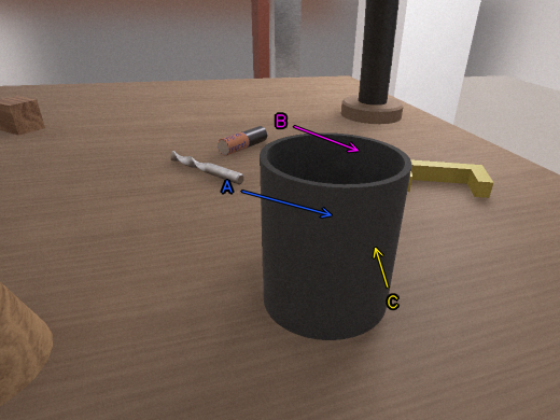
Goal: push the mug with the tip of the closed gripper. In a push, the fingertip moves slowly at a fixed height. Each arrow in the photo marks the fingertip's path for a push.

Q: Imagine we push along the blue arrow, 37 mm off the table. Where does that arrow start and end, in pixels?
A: From (242, 191) to (330, 215)

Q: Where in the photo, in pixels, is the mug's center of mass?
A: (323, 238)

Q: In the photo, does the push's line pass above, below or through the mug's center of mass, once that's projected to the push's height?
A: Above it

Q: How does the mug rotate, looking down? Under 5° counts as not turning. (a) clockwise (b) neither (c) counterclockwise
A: a
